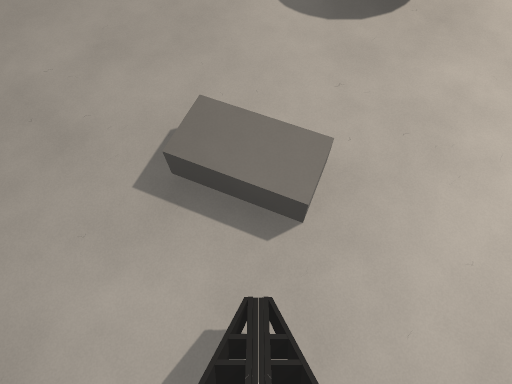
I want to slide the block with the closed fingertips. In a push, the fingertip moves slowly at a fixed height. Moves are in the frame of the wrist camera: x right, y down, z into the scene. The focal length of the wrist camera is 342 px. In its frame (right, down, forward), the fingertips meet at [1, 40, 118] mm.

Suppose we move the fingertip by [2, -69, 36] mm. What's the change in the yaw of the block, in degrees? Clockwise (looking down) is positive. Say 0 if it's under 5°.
-40

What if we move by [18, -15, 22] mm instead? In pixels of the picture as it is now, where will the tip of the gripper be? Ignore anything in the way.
[300, 251]

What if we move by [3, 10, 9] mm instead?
[265, 325]

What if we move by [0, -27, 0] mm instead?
[258, 228]

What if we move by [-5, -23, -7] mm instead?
[241, 242]
